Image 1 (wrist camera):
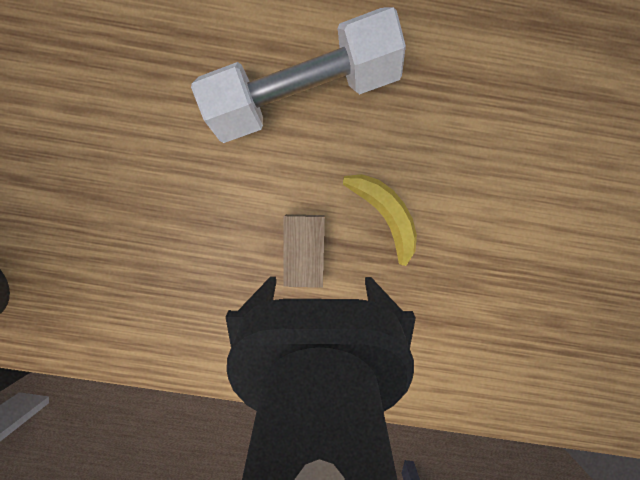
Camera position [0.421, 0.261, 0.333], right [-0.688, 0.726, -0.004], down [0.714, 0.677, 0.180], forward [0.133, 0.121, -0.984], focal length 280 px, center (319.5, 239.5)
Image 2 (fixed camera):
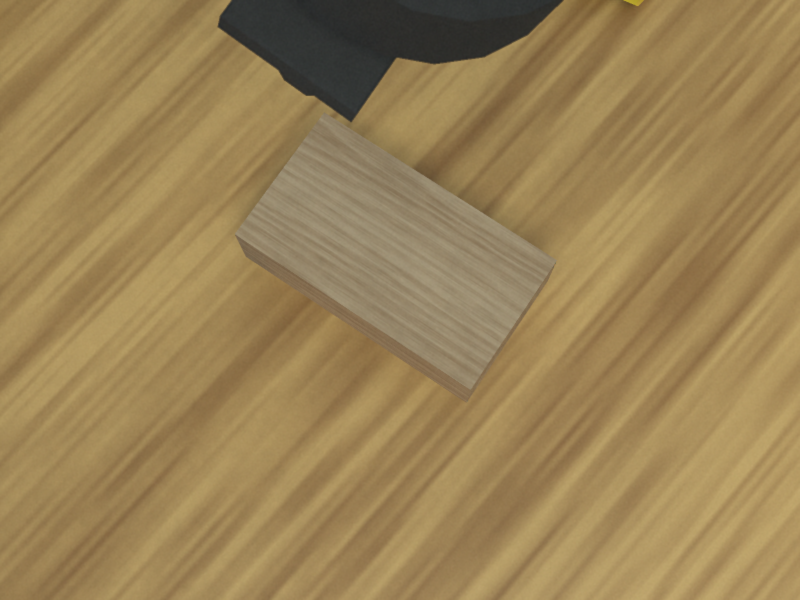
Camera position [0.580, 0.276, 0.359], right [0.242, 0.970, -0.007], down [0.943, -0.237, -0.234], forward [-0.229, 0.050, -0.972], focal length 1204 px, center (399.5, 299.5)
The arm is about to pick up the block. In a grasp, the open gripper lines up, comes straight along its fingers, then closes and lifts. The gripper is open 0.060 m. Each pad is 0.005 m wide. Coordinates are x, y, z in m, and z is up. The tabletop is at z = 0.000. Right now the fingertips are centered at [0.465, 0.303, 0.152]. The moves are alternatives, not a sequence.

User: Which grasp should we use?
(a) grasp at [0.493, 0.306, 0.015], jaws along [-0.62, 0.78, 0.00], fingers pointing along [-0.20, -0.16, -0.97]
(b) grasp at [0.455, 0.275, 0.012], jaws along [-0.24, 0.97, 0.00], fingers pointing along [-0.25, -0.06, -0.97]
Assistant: (a)
